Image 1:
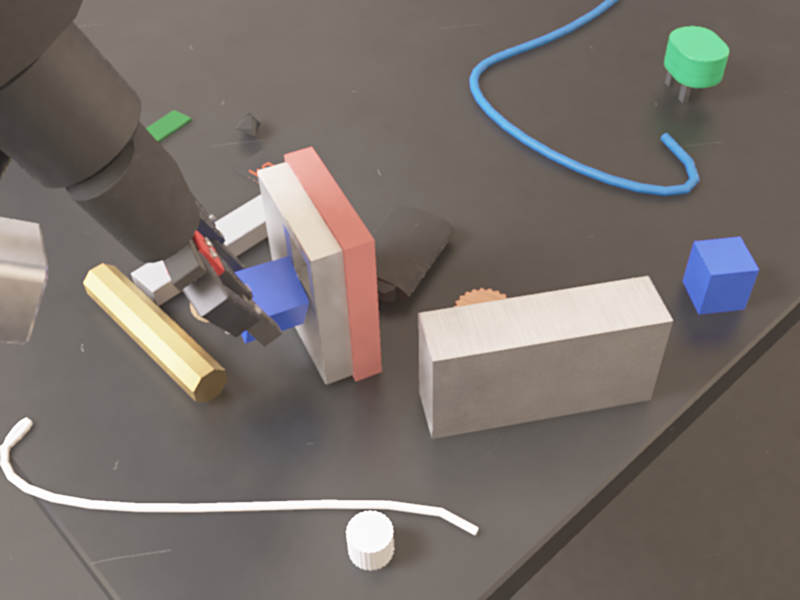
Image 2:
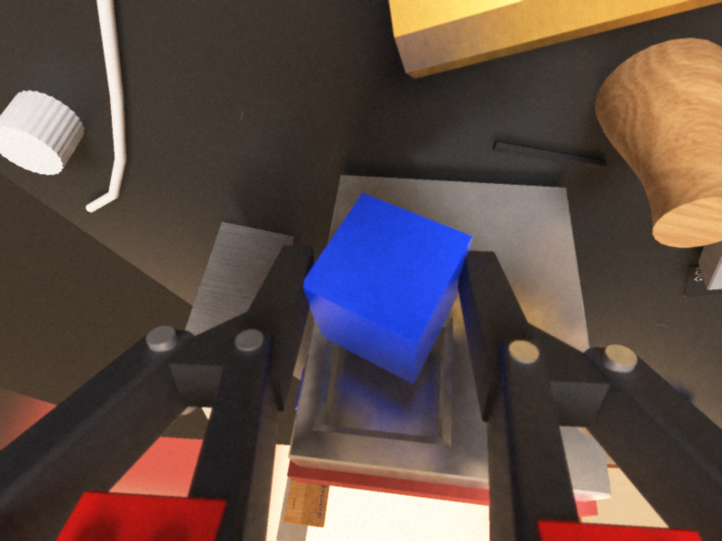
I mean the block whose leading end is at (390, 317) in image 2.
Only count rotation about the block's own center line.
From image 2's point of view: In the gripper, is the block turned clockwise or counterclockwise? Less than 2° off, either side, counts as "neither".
clockwise
